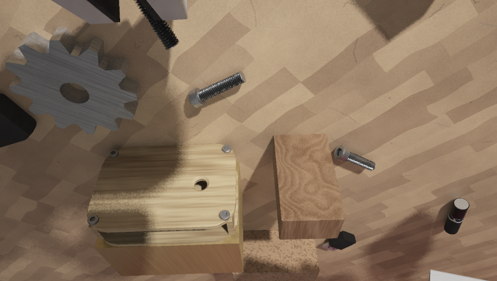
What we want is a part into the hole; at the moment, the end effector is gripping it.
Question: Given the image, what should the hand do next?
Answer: Tilt the part's back end 20 degrees right and 20 degrees toward the camera, pivoting on its tip. Move the part 3.5 mm left and 0.8 mm toward the camera. Then guide it straight in.
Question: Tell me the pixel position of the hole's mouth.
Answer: (200, 183)
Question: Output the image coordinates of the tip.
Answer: (172, 45)
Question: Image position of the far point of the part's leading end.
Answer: (173, 43)
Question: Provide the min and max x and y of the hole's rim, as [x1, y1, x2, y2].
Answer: [193, 177, 206, 189]
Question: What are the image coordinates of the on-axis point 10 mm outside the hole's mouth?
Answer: (197, 172)
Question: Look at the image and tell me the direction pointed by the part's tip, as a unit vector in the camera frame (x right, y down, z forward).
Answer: [0.46, 0.72, 0.51]
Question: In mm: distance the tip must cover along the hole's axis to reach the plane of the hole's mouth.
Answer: 86.3 mm
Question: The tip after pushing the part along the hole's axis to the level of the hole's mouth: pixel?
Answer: (206, 180)
